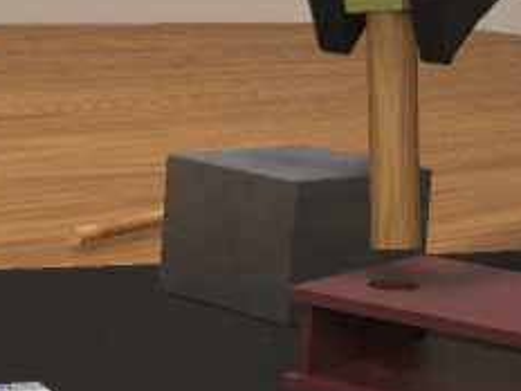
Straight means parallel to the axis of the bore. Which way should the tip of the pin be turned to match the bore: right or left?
Left
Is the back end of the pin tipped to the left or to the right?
left
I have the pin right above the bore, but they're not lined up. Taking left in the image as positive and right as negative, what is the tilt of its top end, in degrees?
5°
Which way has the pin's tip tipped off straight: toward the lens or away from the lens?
Toward the lens, by 5°.
